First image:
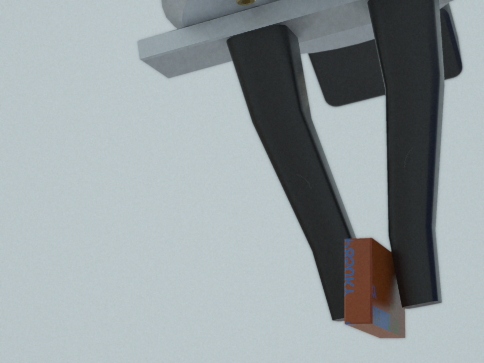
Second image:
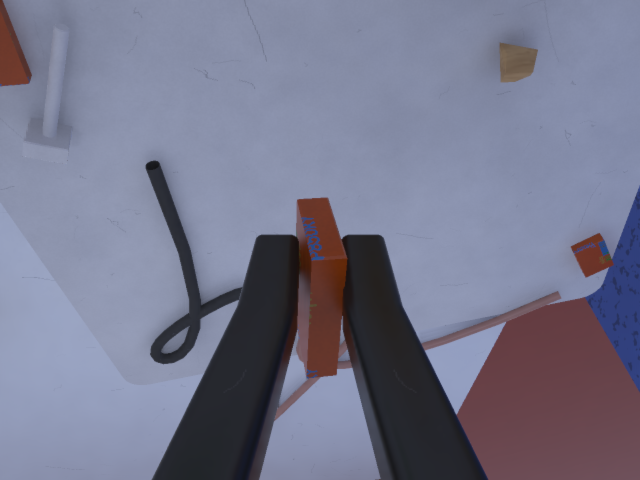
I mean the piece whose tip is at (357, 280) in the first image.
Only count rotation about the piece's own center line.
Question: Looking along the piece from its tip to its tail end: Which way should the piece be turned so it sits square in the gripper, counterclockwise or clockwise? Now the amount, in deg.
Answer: counterclockwise, 9.6 deg
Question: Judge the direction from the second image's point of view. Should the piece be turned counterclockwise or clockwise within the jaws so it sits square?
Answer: clockwise
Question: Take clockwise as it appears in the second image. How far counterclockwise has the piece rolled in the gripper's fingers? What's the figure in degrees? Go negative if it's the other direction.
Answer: 9.6
